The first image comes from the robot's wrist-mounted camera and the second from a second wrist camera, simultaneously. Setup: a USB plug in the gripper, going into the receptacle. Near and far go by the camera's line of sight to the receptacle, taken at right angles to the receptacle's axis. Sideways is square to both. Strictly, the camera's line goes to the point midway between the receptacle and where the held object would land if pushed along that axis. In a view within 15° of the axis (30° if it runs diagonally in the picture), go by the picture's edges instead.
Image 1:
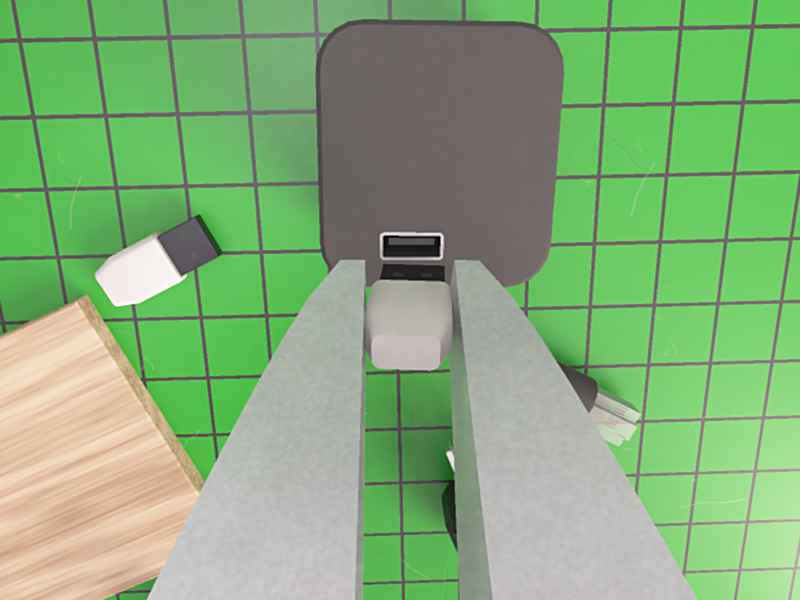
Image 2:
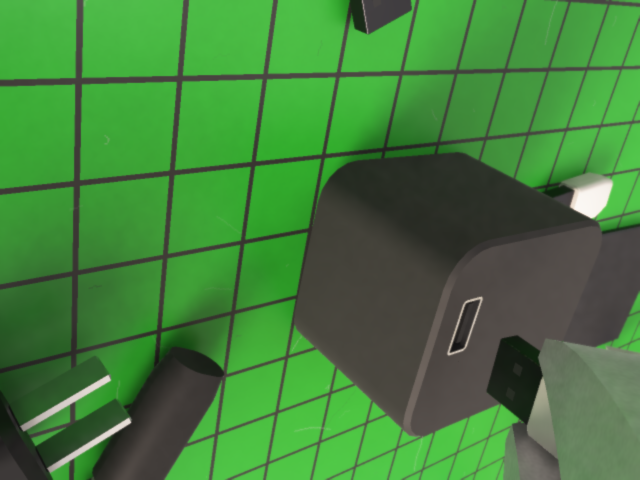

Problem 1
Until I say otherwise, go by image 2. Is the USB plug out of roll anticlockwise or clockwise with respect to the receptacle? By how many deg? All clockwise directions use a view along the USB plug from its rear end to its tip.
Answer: 0.0°
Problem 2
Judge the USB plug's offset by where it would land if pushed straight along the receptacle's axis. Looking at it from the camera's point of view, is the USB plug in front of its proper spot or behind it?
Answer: front
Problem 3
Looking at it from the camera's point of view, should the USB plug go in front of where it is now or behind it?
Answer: behind
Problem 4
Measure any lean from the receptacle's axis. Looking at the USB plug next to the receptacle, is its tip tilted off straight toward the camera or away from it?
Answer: Its tip is tilted off away from the camera.
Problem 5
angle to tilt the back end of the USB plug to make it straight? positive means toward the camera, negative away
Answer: -8.4°
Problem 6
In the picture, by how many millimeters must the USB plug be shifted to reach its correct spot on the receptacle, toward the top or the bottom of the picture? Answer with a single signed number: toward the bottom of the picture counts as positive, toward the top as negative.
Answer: -1.6 mm
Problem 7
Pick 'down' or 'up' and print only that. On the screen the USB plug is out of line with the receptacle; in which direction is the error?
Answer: down
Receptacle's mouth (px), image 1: (411, 246)
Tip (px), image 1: (413, 274)
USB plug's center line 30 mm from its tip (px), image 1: (406, 347)
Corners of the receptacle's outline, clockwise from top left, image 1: (382, 235), (441, 235), (440, 257), (382, 257)
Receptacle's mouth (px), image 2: (464, 326)
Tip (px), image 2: (501, 363)
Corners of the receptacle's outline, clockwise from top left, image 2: (465, 302), (480, 298), (464, 348), (448, 353)
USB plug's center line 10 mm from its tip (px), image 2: (540, 392)
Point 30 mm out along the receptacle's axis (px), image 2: (588, 417)
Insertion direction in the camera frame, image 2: [-0.59, -0.45, 0.67]
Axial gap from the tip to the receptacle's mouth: 12.2 mm
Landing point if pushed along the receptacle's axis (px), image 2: (455, 328)
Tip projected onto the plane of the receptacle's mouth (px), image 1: (411, 260)
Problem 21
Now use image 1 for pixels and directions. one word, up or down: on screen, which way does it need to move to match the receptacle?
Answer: up
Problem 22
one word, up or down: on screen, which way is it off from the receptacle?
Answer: down
